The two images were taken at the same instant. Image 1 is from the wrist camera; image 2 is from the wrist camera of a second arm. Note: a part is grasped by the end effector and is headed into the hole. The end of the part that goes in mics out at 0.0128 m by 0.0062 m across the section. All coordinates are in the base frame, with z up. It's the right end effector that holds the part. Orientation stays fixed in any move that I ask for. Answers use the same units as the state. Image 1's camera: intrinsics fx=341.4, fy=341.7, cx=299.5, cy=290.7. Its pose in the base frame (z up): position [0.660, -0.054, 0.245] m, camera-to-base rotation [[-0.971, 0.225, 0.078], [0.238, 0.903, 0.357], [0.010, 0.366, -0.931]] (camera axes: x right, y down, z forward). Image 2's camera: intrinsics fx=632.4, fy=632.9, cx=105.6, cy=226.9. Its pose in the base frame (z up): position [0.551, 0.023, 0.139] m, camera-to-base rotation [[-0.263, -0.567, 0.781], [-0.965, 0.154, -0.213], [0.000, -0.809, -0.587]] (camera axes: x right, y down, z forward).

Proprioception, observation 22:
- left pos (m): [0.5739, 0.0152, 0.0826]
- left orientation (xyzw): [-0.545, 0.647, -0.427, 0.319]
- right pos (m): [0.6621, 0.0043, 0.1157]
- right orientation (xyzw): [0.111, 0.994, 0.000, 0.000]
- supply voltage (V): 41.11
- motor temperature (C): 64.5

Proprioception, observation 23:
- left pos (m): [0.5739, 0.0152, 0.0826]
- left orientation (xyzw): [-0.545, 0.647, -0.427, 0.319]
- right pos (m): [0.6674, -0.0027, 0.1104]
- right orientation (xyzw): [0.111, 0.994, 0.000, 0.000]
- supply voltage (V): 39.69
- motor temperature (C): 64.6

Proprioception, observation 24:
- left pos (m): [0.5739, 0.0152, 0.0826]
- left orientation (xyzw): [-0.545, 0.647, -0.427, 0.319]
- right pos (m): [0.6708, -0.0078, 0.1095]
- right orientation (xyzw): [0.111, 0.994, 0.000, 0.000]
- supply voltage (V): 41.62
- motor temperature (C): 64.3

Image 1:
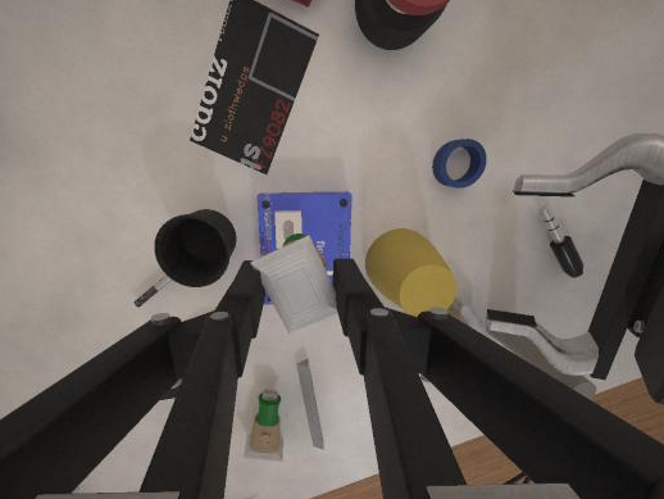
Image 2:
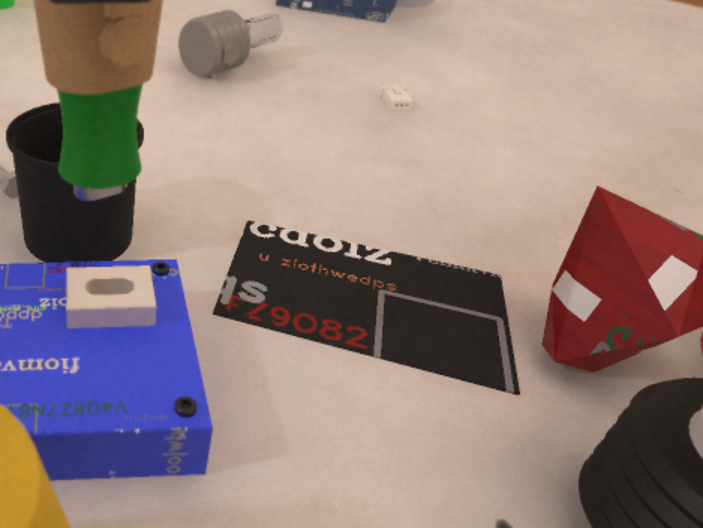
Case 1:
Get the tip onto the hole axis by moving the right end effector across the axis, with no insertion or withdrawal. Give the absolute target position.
[0.6766, -0.0119, 0.1095]
